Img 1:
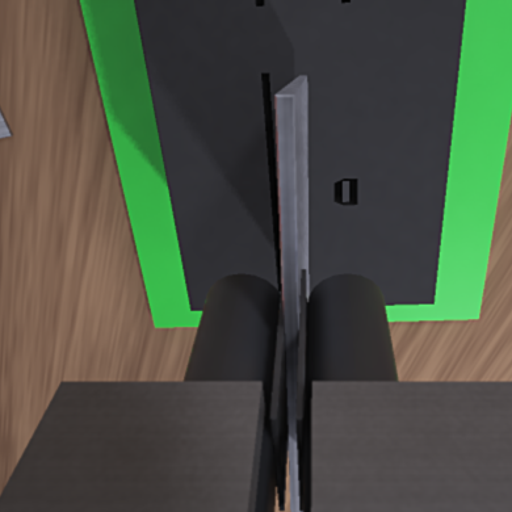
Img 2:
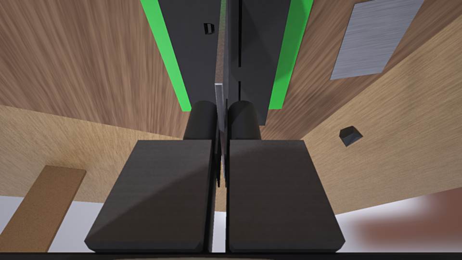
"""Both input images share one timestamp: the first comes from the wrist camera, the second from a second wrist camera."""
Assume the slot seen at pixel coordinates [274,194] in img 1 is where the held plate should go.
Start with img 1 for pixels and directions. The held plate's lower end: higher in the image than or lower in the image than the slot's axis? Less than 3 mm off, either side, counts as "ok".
ok

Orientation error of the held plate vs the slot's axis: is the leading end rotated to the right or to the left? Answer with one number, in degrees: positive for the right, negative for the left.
0

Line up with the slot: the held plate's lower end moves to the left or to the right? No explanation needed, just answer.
Left

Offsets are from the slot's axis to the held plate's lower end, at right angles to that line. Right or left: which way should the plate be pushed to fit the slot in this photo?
It should be pushed to the left.

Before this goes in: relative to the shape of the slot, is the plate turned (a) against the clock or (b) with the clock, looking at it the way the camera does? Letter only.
b

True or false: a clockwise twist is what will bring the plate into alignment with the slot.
False

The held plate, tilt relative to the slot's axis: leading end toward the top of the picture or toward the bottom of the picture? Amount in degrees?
0°
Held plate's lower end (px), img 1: [305, 200]
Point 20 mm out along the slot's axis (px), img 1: [268, 211]
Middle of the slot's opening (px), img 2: [240, 27]
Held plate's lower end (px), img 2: [226, 31]
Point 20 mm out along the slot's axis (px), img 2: [241, 42]
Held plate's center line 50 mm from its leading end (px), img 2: [225, 75]
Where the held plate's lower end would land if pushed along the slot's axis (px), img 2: [226, 27]
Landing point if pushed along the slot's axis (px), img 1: [305, 195]

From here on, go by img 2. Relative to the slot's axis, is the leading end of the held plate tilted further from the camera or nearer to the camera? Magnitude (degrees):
0°
